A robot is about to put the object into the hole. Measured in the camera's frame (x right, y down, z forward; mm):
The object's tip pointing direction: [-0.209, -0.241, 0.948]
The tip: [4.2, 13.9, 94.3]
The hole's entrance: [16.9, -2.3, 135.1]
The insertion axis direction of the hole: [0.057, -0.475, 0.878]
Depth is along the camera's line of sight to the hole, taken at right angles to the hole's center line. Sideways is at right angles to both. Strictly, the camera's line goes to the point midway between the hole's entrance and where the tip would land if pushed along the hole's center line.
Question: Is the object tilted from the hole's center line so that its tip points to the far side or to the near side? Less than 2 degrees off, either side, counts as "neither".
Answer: far side
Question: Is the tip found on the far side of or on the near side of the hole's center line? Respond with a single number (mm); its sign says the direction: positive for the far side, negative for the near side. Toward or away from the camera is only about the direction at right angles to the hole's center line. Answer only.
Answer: -6.0
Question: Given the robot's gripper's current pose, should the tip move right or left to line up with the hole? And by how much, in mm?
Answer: right, 9.8 mm
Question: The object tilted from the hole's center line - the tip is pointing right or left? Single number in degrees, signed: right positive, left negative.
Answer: -16
